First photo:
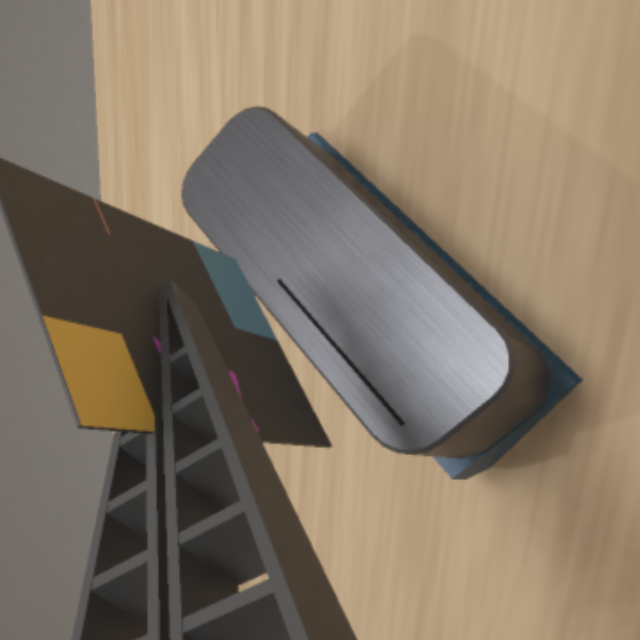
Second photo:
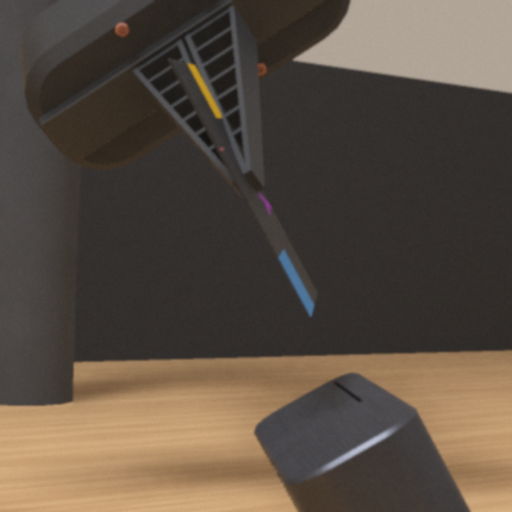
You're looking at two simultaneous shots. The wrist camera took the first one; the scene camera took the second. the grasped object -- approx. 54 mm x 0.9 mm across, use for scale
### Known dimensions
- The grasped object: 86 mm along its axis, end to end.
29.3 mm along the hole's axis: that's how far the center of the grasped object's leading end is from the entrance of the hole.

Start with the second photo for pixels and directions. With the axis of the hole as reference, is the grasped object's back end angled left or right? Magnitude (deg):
0°
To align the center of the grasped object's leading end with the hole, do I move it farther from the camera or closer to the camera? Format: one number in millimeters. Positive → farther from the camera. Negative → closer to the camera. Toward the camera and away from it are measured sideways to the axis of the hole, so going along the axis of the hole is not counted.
-2.3
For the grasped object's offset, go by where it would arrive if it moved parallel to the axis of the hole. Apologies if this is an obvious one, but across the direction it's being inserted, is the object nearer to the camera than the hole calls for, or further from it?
further
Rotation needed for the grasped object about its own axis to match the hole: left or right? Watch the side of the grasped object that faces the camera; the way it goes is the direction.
Right
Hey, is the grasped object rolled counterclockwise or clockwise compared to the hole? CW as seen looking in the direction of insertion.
Clockwise
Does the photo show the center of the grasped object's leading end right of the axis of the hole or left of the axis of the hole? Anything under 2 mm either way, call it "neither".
Right
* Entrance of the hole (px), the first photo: x=336, y=347
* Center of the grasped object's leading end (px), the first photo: x=279, y=347
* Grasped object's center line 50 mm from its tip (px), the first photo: x=159, y=313
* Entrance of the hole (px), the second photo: x=347, y=391
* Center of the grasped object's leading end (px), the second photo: x=313, y=305
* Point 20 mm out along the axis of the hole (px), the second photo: x=317, y=337
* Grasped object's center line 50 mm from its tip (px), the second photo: x=238, y=166
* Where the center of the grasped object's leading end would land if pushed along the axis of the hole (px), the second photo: x=356, y=384
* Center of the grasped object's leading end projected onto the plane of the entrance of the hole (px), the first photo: x=330, y=361
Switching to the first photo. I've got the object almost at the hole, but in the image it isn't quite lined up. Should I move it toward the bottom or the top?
top
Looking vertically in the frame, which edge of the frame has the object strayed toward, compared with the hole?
The bottom edge
